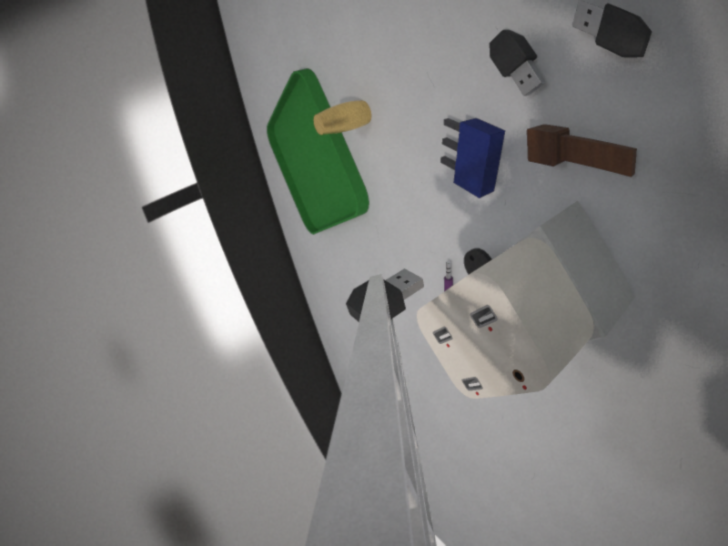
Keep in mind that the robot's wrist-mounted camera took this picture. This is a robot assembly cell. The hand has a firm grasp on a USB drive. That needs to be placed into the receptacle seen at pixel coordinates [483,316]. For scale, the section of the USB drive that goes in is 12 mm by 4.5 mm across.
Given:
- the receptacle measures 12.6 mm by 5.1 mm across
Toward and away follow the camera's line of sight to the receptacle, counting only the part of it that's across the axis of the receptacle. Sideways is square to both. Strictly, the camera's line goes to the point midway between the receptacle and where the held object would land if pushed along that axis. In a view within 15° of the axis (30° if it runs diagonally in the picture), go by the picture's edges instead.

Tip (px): [414, 277]
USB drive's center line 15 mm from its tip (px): [385, 295]
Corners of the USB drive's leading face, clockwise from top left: [404, 268], [422, 277], [424, 287], [406, 276]
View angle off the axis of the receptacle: 55°
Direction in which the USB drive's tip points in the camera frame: [0.81, -0.47, 0.34]
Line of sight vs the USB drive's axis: 64°
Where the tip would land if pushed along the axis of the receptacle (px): [427, 269]
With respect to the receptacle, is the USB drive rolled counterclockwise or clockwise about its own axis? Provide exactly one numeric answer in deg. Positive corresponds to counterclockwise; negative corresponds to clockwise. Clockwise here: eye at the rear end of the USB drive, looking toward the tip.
-44
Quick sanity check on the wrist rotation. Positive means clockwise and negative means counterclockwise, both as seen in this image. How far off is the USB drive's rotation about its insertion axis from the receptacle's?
44°
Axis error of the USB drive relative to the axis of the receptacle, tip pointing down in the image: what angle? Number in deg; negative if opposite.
-2
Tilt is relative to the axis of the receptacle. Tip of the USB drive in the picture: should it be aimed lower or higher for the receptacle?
lower
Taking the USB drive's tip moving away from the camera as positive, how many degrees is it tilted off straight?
-3°
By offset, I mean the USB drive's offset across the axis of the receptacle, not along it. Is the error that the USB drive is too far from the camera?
Yes
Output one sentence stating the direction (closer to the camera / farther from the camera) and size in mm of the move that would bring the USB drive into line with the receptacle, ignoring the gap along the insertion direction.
Move it 15.9 mm closer to the camera.
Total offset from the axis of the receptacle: 31.9 mm
